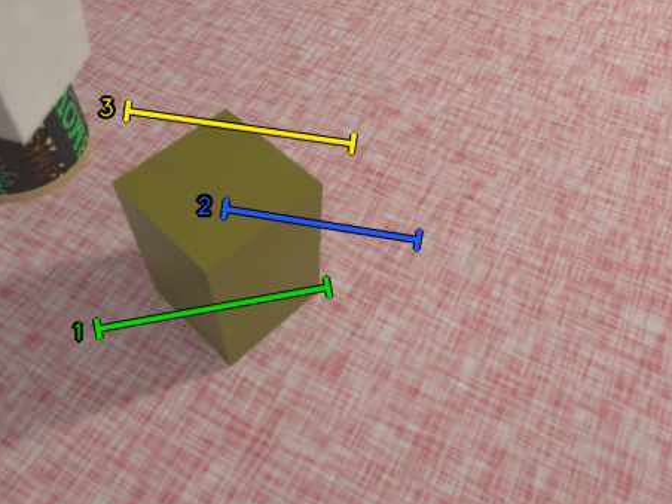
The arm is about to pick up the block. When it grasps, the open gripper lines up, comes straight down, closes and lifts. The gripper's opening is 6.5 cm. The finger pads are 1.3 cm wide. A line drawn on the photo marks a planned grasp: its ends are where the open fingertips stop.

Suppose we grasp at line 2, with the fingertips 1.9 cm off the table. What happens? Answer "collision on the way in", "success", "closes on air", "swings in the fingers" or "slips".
collision on the way in
